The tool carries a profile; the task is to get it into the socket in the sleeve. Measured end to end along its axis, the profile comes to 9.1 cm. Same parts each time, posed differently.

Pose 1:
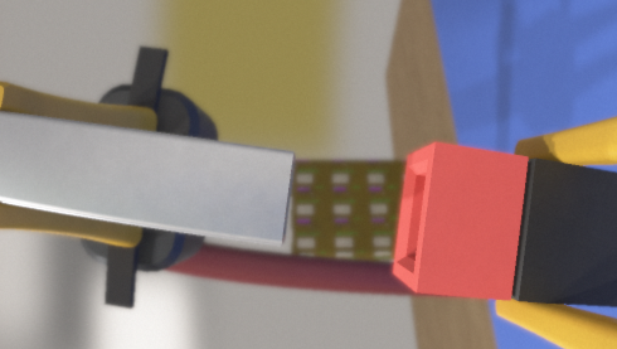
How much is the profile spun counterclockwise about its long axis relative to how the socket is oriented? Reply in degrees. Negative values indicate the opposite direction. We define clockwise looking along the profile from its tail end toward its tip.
0
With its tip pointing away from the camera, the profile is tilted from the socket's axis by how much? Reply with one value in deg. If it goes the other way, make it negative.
0
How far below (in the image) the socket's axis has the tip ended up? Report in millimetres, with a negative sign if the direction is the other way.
0.0
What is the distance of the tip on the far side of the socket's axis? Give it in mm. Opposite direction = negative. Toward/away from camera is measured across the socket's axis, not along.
0.0
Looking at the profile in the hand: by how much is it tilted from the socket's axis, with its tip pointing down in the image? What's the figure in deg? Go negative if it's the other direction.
0
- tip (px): (288, 199)
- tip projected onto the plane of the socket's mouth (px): (410, 215)

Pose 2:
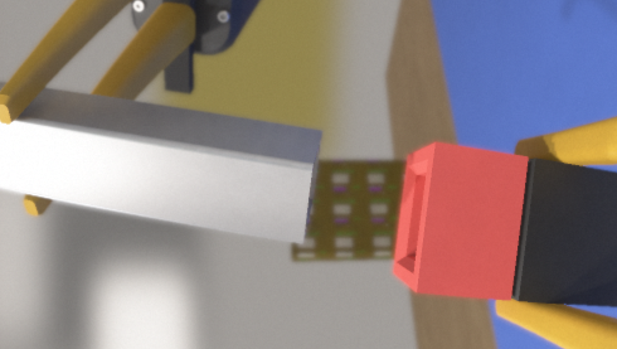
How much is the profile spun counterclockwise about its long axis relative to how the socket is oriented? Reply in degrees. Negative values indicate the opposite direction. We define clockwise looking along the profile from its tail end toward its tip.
-30
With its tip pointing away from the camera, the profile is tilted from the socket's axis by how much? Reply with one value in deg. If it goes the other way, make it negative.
-3
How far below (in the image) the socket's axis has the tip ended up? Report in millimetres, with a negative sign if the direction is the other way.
-3.7
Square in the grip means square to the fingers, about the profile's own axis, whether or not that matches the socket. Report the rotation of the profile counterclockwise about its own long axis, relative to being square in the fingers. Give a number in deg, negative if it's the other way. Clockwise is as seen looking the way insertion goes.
14
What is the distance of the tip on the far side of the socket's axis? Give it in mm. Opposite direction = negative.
1.2
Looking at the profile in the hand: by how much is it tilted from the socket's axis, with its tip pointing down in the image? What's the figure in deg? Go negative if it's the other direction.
1
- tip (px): (313, 185)
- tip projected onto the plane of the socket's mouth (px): (411, 199)

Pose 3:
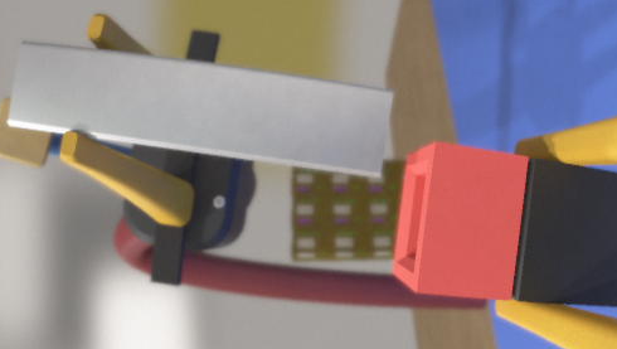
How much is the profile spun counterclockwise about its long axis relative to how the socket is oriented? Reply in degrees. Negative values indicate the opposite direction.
-6
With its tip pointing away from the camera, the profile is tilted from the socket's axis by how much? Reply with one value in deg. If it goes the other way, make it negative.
0
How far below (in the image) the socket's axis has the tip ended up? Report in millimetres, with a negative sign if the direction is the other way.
-17.7
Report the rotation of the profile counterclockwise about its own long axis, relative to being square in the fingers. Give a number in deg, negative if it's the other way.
-9
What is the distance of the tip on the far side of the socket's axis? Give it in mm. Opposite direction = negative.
6.8
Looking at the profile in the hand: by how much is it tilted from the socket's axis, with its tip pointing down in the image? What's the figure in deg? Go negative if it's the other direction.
0
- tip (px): (382, 134)
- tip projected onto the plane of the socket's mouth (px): (416, 140)

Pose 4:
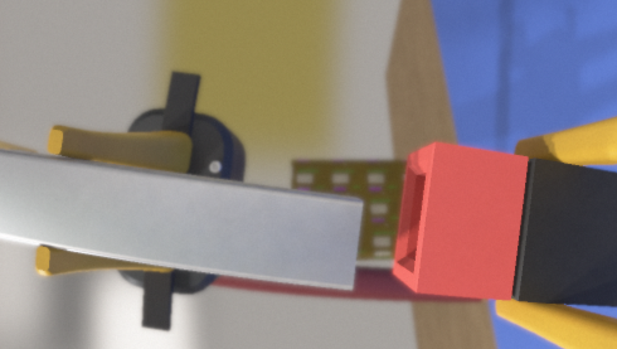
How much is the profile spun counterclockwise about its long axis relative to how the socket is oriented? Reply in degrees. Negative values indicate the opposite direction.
-3
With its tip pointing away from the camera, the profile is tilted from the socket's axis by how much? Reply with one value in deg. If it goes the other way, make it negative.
0
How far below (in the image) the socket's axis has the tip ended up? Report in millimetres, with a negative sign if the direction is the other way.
7.6
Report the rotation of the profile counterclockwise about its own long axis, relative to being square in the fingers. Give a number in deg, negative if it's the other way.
-3
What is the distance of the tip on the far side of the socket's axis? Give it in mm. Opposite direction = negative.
4.5
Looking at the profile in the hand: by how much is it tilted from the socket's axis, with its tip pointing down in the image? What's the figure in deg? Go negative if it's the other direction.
0
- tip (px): (354, 241)
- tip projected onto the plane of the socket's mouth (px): (403, 247)

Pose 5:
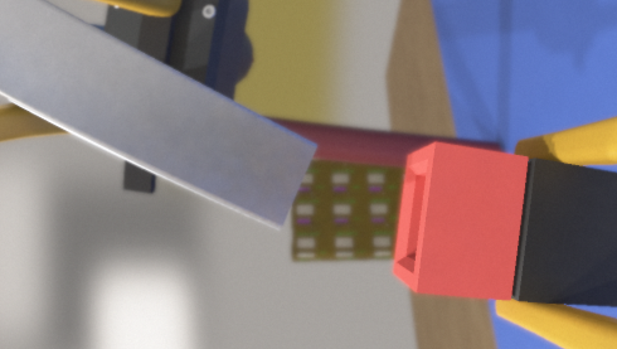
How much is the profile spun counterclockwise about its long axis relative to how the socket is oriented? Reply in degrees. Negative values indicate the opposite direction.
0
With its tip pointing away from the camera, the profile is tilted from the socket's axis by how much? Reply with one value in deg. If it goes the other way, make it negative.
20
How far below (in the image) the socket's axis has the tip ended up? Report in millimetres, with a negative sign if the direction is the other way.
-3.2
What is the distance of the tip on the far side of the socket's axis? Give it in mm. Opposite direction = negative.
0.8
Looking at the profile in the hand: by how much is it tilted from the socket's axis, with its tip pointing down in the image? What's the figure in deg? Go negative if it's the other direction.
16
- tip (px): (286, 184)
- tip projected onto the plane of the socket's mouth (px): (411, 201)

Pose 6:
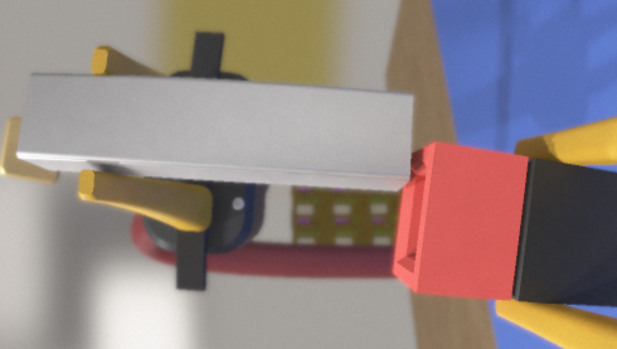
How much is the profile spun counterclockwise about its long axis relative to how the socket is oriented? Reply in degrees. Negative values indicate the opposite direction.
6
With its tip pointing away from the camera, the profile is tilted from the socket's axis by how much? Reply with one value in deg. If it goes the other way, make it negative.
-1
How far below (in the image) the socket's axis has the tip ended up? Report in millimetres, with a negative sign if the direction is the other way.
-16.0
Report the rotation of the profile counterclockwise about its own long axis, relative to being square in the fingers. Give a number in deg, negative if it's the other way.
6
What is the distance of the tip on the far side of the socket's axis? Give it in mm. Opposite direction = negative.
3.6
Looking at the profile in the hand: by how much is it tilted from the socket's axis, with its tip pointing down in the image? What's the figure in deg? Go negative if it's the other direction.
-4
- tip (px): (404, 144)
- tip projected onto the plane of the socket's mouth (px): (417, 146)

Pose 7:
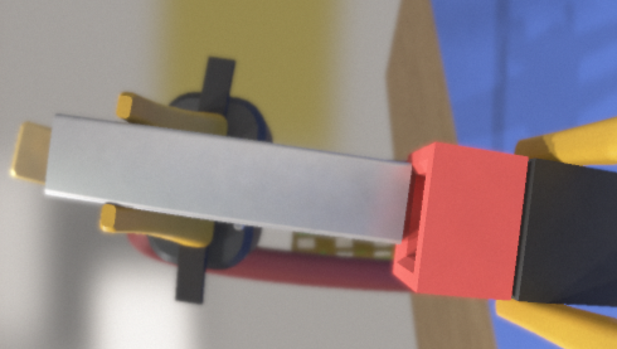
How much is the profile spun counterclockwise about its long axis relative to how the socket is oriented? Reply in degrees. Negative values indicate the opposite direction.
-4
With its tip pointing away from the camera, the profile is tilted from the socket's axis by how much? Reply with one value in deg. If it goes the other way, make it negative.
0
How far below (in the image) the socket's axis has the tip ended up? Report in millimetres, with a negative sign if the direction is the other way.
-2.9
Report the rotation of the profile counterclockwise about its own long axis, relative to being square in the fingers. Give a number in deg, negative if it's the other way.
-4
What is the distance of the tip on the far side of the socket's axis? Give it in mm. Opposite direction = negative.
16.1
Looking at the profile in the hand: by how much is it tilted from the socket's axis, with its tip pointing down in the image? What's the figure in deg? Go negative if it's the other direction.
0
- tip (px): (400, 201)
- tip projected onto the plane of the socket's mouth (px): (401, 201)

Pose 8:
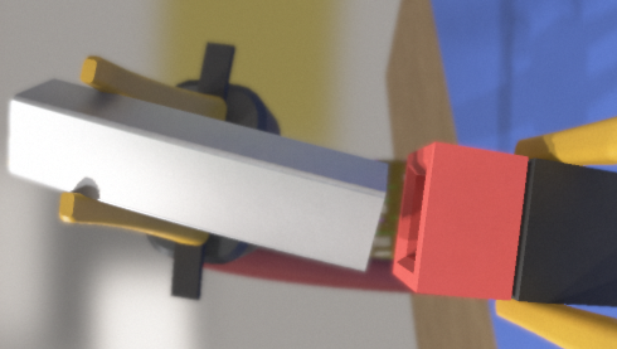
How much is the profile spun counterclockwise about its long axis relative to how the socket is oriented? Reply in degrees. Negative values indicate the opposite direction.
-25
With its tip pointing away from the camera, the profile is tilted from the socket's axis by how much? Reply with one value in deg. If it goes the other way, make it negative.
-3
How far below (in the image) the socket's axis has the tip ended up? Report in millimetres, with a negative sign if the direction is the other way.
1.1
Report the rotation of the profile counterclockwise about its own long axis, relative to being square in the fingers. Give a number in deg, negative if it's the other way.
-24
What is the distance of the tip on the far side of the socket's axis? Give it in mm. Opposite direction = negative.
2.2
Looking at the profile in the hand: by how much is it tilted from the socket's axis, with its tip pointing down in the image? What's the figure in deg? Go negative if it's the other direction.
6
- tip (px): (376, 215)
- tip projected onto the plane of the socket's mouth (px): (408, 219)
